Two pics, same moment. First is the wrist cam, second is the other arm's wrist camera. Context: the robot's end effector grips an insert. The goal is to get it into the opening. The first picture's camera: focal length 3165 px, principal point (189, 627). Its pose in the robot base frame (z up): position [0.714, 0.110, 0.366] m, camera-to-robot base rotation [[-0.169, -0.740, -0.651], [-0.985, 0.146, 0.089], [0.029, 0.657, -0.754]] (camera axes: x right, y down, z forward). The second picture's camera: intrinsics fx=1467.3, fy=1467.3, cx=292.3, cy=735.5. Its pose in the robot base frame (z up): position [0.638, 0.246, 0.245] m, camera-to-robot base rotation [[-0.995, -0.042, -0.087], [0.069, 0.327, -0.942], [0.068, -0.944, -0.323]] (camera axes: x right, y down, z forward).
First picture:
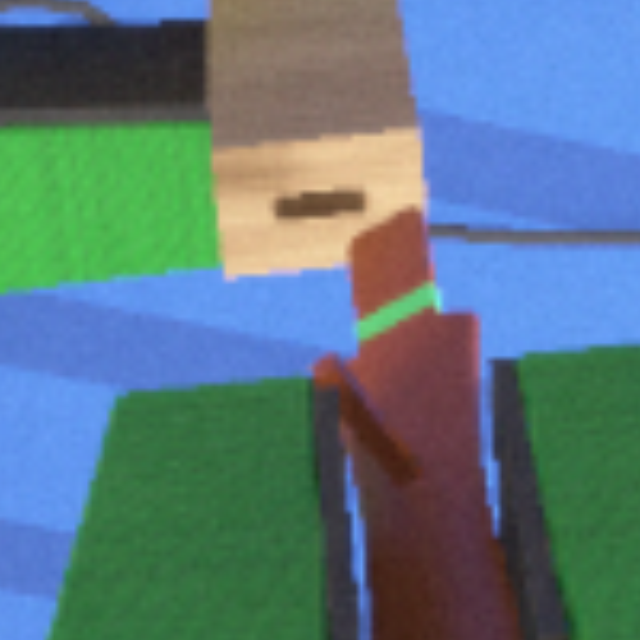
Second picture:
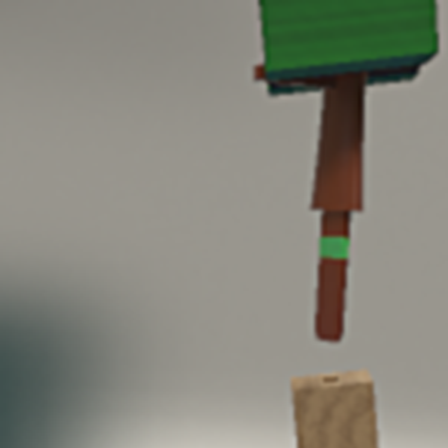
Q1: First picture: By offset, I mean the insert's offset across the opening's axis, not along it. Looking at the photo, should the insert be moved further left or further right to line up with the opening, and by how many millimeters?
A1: Further left, 3.1 mm
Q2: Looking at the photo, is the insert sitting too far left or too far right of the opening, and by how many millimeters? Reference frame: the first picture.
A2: Too far right, 3.1 mm
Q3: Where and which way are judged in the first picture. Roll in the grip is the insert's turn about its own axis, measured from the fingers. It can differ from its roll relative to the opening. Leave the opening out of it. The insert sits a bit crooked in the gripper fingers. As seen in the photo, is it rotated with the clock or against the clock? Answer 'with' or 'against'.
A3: against
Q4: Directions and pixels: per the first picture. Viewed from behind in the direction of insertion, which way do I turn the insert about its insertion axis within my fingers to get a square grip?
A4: Clockwise
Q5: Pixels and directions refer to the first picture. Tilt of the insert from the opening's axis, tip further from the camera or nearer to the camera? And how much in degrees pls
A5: 9.1° nearer
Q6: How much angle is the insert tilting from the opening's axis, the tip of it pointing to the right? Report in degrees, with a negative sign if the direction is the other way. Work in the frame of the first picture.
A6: -0.5
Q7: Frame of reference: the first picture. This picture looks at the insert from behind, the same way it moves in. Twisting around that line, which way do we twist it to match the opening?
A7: Clockwise.
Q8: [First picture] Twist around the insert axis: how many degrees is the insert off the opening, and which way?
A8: 27.1°, counterclockwise
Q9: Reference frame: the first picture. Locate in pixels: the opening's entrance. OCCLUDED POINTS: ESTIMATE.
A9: (321, 204)
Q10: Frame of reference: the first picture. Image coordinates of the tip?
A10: (385, 226)
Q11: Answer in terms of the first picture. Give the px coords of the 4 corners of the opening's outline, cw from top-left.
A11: (271, 196), (368, 186), (370, 212), (274, 222)
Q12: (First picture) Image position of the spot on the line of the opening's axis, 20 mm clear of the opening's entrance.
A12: (336, 387)
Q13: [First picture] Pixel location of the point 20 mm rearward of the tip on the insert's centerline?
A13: (419, 474)
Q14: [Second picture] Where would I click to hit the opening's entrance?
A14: (330, 379)
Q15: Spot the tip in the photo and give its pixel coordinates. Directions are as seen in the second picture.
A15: (328, 341)
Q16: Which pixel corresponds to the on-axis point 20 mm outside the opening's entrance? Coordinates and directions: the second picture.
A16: (308, 135)
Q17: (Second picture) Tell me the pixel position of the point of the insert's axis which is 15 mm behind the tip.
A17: (339, 161)
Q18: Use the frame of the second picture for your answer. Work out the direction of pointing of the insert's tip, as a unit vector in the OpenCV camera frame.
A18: [-0.06, 0.94, 0.32]
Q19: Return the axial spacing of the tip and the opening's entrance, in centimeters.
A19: 0.30
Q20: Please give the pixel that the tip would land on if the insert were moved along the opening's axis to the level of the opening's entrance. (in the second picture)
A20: (331, 375)
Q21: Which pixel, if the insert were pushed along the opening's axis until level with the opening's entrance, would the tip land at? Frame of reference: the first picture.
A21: (382, 201)
